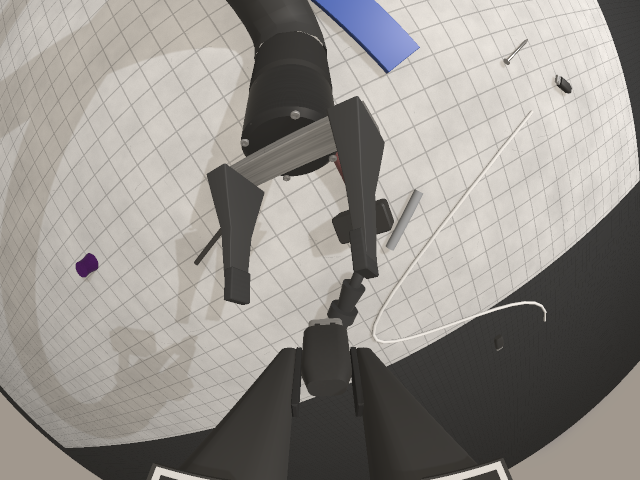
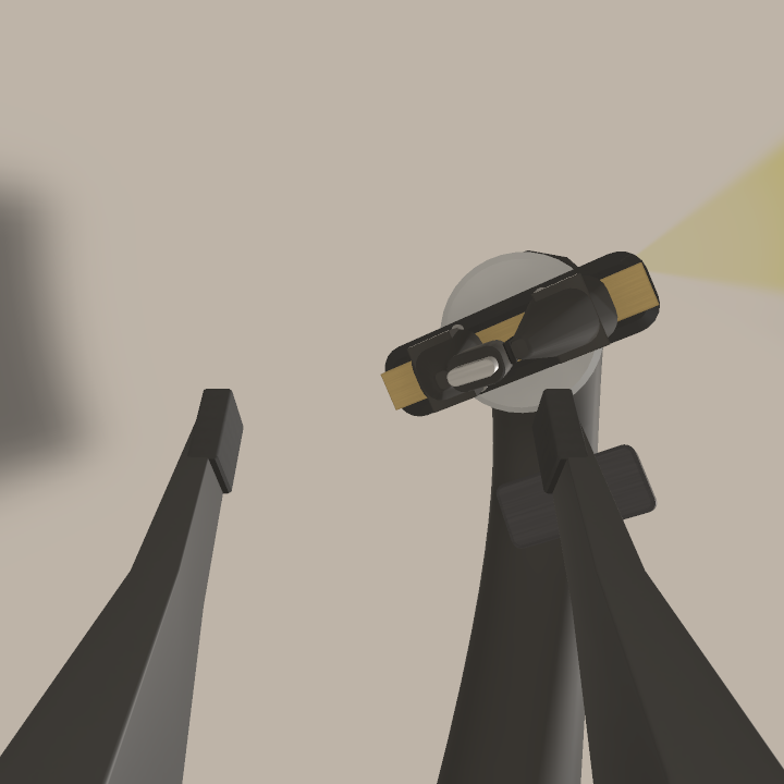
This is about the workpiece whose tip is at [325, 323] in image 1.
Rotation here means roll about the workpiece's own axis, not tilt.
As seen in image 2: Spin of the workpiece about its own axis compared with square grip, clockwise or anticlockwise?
Clockwise
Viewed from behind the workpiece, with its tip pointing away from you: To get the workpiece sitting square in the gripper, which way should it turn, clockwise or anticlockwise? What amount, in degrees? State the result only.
5 degrees clockwise
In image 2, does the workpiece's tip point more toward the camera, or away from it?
Toward
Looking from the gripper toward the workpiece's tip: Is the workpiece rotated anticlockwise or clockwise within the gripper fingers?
Anticlockwise
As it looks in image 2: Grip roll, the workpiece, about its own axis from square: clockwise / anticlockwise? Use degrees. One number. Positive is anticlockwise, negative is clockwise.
-5
